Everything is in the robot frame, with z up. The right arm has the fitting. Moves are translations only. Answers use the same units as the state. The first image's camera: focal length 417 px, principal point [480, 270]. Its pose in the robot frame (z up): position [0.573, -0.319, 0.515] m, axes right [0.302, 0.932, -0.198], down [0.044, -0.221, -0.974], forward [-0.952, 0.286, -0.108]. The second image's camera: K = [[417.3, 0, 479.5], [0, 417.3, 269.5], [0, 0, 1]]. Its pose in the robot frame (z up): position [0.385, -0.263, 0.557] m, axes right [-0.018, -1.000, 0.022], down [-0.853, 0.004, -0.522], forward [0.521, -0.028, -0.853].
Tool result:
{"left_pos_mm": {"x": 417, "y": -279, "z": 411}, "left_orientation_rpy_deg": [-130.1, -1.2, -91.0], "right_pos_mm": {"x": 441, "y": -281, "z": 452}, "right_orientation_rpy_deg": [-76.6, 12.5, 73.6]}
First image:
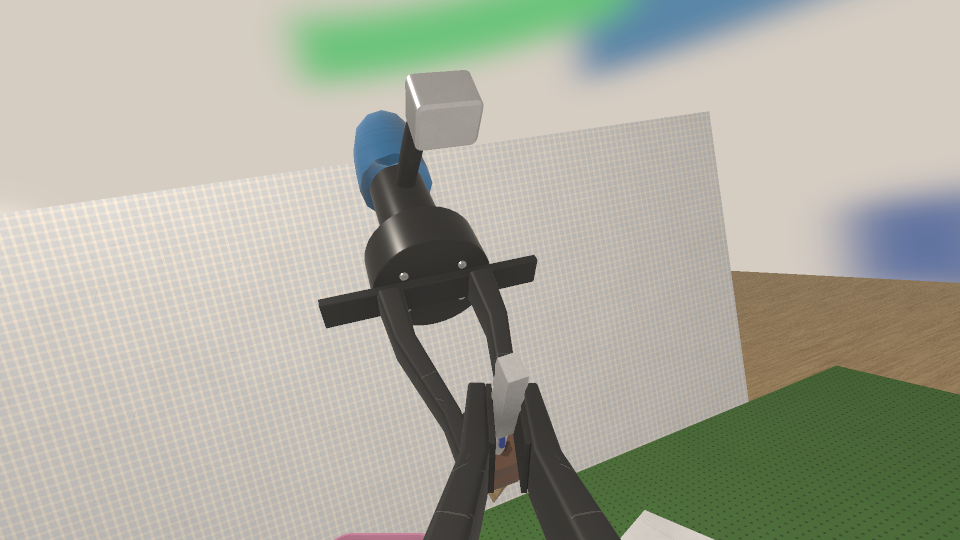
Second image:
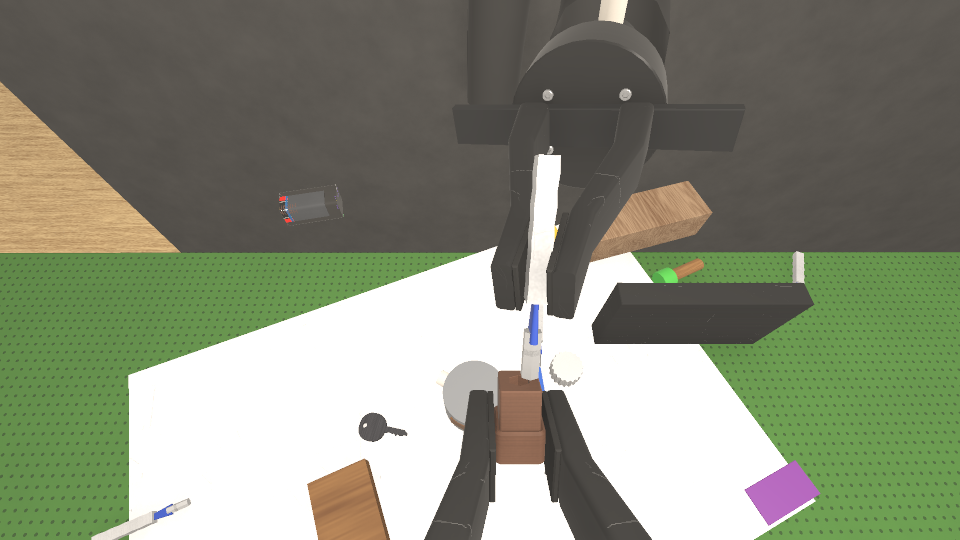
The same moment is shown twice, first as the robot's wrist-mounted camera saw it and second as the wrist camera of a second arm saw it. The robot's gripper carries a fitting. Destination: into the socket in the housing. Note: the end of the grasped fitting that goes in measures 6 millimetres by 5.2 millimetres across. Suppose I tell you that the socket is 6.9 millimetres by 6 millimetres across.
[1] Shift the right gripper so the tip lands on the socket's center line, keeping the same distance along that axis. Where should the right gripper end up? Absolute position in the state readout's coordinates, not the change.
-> {"x": 441, "y": -278, "z": 452}

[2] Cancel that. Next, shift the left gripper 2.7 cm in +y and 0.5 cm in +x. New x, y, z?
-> {"x": 422, "y": -252, "z": 411}
